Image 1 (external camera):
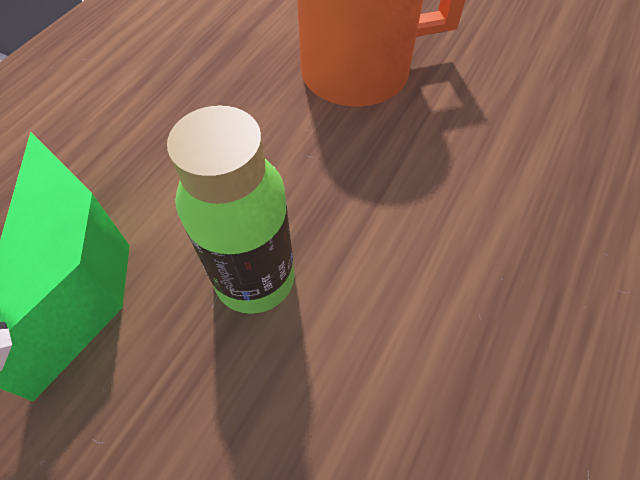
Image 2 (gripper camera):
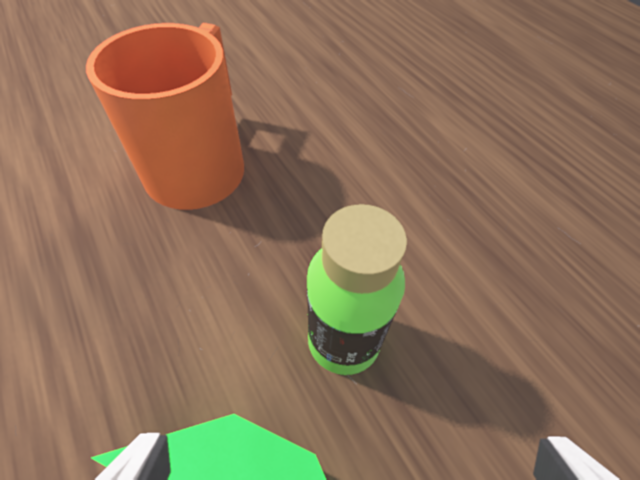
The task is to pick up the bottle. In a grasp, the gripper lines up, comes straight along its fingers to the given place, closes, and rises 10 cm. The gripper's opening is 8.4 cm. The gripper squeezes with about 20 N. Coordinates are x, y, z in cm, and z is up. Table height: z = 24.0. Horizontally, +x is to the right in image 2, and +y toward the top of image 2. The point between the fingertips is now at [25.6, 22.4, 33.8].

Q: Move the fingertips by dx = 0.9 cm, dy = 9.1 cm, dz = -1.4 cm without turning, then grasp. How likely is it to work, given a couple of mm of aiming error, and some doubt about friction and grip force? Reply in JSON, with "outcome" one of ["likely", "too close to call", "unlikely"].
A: {"outcome": "too close to call"}

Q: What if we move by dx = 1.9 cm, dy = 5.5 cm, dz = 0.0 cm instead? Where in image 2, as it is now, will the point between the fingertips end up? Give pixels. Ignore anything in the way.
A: [408, 252]

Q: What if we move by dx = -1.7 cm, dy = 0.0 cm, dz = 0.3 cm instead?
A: [279, 452]

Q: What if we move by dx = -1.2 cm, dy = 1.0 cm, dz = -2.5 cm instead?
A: [305, 427]

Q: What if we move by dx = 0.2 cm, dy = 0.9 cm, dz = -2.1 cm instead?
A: [352, 429]

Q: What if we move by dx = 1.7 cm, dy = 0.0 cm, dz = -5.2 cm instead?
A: [389, 473]
